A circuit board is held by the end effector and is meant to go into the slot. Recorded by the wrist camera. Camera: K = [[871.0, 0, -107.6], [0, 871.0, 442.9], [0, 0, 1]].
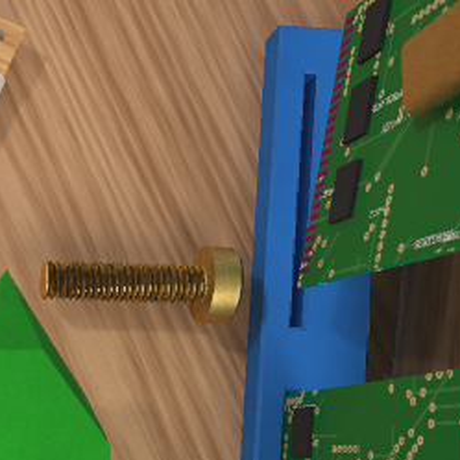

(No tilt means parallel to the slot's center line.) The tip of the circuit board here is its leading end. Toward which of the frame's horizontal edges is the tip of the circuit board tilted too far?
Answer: Toward the top edge
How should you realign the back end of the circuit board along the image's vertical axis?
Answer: Tilt it up
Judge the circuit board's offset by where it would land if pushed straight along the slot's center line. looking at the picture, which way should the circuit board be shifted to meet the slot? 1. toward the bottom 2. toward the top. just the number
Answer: 1
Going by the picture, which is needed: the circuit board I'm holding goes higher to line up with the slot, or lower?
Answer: lower
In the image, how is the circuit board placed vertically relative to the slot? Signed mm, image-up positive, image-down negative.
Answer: +5 mm
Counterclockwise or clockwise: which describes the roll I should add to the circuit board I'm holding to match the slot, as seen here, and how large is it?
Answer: Counterclockwise, 5°.
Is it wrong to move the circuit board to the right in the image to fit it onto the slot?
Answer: No
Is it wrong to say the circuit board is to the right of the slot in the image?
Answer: Yes
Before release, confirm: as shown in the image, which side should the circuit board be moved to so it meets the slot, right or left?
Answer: Right
